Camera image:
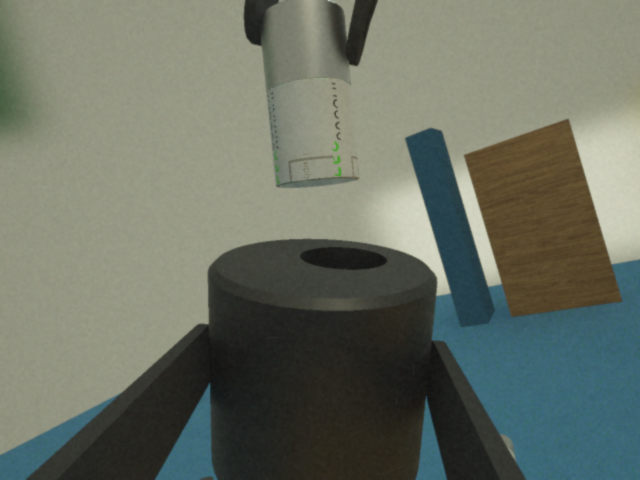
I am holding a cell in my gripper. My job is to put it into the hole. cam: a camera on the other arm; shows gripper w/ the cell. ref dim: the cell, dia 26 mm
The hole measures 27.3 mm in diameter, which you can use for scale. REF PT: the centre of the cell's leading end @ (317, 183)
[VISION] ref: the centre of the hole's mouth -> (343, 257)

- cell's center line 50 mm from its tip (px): (301, 18)

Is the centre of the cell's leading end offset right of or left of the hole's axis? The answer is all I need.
left

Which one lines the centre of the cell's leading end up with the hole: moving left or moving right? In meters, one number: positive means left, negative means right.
-0.009
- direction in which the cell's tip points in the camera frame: [0.10, 0.99, 0.05]

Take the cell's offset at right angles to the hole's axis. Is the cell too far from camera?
Yes

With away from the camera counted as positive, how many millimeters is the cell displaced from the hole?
3 mm
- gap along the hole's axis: 0.022 m
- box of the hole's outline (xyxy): [300, 247, 387, 269]
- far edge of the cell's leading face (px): (319, 186)

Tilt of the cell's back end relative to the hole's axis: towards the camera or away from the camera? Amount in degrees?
away, 9.5°

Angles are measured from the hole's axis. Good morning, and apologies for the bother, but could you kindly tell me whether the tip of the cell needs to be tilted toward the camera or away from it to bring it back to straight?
Away

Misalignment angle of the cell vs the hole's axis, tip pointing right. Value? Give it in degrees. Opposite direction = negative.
8.0

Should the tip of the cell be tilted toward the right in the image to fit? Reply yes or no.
no
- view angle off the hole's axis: 75.3°
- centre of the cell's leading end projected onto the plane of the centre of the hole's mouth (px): (315, 253)
